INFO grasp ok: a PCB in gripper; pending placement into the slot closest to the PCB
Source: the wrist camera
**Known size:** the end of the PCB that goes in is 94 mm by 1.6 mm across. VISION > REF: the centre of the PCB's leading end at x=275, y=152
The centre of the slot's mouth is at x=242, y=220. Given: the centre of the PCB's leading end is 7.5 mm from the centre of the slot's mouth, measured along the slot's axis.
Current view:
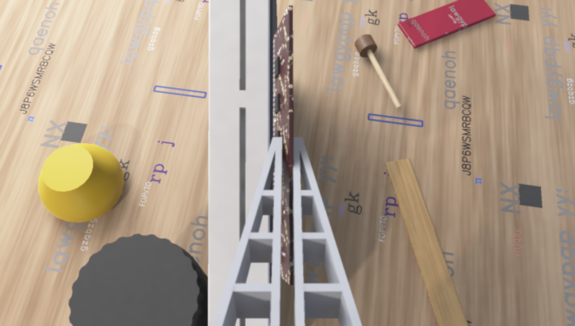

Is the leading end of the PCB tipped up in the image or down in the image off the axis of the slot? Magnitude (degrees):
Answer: 2.8° down

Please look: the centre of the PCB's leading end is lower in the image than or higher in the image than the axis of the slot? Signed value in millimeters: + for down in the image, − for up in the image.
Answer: -28

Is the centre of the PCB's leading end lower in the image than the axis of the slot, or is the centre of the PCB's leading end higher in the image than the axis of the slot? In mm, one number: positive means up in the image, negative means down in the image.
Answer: 28

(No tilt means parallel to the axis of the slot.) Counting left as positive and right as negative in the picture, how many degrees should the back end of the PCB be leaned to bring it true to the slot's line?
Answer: 10.2°

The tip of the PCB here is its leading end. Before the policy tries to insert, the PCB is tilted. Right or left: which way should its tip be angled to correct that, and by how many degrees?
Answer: Right, 10.2 degrees

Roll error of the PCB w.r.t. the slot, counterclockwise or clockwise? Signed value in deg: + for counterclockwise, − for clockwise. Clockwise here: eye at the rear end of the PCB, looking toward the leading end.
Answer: 0.0

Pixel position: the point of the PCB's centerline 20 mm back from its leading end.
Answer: x=283, y=147

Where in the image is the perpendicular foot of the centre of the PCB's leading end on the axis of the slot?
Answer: x=240, y=222

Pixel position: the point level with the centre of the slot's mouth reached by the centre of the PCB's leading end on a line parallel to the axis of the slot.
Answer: x=275, y=152
